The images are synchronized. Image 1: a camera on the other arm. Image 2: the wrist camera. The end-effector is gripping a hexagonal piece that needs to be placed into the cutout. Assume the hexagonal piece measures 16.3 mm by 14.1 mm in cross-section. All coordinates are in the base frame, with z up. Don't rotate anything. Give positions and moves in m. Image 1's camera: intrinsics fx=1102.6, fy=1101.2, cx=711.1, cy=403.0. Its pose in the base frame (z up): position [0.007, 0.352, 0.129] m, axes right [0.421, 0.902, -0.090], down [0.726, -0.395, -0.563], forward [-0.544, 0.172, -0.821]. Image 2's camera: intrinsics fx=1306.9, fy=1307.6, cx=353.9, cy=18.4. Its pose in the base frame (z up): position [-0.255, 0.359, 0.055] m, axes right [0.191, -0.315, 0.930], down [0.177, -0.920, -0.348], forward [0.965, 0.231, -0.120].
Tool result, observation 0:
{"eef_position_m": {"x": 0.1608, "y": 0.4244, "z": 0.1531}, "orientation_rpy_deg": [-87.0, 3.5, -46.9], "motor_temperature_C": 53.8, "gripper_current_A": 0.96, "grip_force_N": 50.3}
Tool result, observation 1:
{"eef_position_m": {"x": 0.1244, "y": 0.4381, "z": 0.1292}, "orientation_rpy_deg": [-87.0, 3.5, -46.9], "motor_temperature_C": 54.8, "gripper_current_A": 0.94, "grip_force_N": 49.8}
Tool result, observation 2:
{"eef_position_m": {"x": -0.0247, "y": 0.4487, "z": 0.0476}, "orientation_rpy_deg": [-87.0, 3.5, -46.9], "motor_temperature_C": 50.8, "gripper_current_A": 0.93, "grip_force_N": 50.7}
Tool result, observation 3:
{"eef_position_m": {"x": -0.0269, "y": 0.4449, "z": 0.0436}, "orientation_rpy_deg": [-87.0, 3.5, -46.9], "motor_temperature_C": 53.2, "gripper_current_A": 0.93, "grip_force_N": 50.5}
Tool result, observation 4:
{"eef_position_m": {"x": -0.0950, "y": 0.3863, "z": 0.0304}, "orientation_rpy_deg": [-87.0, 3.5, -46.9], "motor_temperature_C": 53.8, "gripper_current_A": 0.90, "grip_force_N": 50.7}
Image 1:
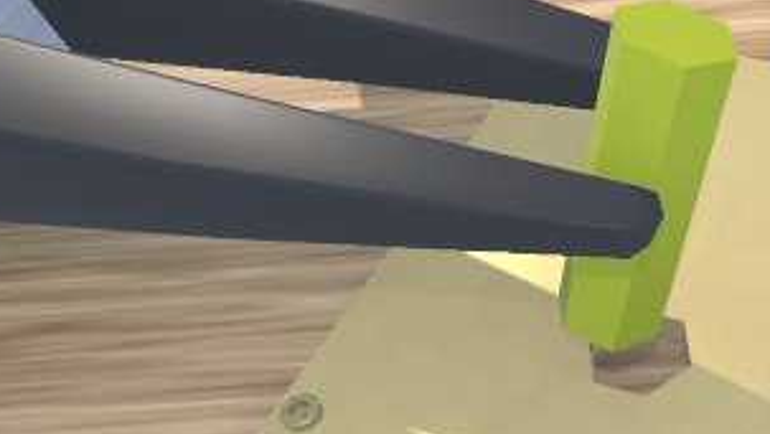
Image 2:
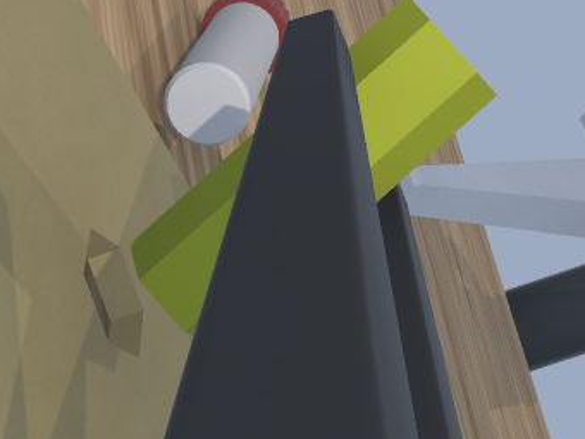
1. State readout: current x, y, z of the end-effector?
{"x": -0.0950, "y": 0.3863, "z": 0.0304}
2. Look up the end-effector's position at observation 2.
{"x": -0.0247, "y": 0.4487, "z": 0.0476}
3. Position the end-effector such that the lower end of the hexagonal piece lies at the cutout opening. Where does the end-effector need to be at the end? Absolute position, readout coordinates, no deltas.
{"x": -0.0925, "y": 0.3891, "z": 0.0223}
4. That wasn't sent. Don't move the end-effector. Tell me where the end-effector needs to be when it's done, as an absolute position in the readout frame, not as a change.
{"x": -0.0950, "y": 0.3863, "z": 0.0304}
